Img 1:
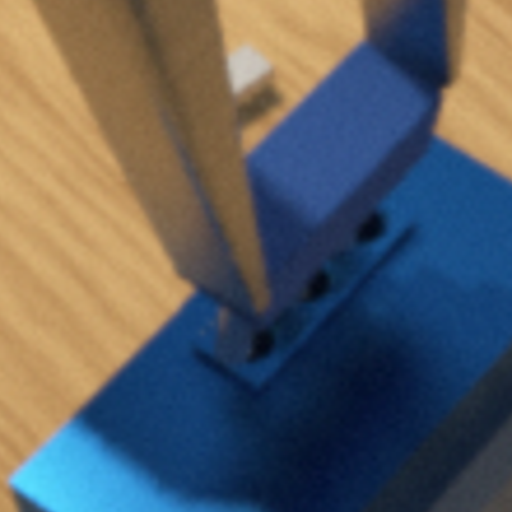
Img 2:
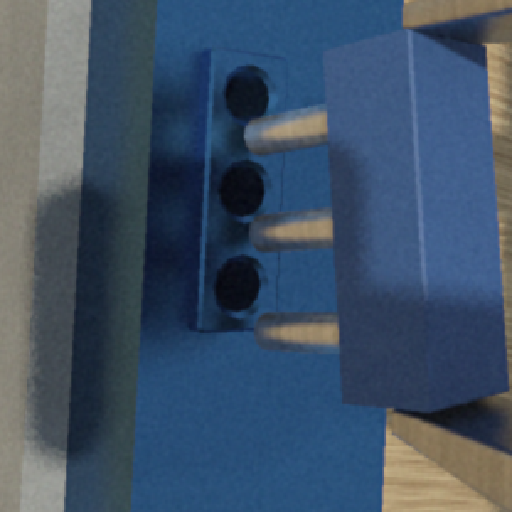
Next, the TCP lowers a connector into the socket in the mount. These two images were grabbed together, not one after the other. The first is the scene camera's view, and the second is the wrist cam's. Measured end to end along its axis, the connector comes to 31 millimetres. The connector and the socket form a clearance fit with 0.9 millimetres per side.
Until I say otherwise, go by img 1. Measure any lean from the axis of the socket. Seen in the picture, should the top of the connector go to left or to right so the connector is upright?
left

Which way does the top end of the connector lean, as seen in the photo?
Right

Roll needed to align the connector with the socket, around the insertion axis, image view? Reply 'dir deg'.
cw 3

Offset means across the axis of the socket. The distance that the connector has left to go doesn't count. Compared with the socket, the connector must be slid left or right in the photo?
Right

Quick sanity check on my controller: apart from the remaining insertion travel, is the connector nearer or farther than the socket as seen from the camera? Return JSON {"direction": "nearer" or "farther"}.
{"direction": "nearer"}

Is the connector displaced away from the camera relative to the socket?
No
